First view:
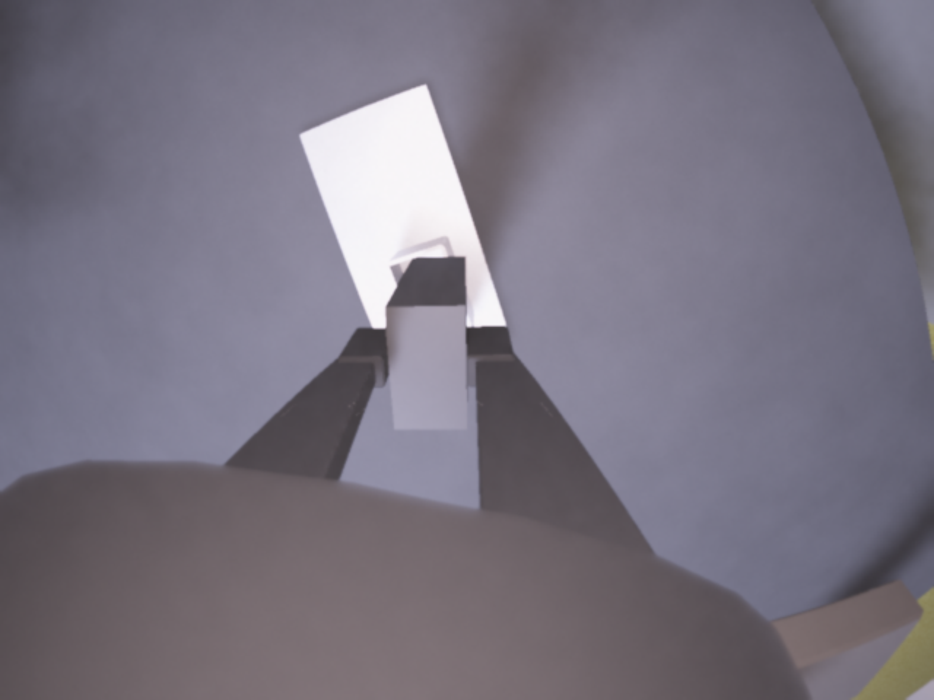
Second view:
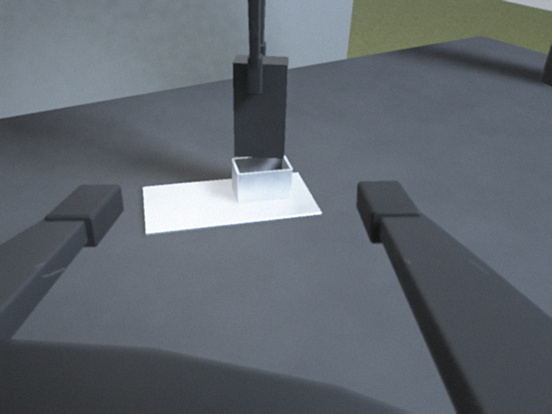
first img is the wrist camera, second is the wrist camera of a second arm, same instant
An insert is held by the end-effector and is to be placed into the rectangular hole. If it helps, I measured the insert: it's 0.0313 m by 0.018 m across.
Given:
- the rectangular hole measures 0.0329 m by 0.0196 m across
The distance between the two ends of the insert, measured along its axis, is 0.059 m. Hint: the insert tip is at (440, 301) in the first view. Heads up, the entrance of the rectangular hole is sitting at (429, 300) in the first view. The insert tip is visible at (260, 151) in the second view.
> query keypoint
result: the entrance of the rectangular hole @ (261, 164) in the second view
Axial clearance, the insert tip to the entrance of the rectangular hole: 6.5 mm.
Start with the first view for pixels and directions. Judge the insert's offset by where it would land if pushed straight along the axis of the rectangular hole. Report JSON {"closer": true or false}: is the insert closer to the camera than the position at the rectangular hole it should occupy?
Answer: {"closer": true}
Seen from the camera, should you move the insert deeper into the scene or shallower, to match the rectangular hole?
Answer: Deeper
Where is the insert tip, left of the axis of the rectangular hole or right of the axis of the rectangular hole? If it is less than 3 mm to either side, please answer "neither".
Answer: Right
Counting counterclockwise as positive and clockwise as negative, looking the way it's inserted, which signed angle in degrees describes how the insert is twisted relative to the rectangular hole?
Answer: -17.3°
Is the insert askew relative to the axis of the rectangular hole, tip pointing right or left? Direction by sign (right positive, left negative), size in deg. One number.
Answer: -1.5
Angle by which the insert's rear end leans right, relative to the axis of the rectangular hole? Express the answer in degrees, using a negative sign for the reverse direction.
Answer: 1.5
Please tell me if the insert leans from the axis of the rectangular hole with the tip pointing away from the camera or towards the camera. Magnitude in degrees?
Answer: Away, 1.3°
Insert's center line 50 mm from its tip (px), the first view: (430, 357)
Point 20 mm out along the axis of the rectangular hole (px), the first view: (423, 317)
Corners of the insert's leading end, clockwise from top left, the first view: (412, 257), (466, 256), (467, 343), (416, 344)
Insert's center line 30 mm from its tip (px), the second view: (260, 106)
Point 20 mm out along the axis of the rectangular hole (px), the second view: (262, 135)
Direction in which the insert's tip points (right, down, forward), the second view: [-0.03, 0.86, 0.52]
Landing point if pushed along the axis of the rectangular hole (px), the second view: (260, 160)
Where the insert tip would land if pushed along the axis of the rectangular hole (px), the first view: (442, 296)
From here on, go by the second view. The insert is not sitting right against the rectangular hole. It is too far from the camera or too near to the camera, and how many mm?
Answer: Too far from the camera, by 4.5 mm.
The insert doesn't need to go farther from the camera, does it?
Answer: No, it doesn't.
